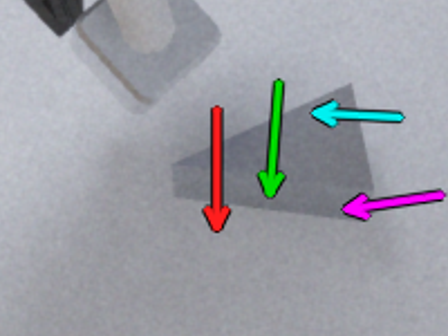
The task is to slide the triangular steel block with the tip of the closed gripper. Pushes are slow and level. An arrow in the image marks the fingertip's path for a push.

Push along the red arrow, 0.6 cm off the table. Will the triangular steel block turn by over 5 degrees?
Yes.
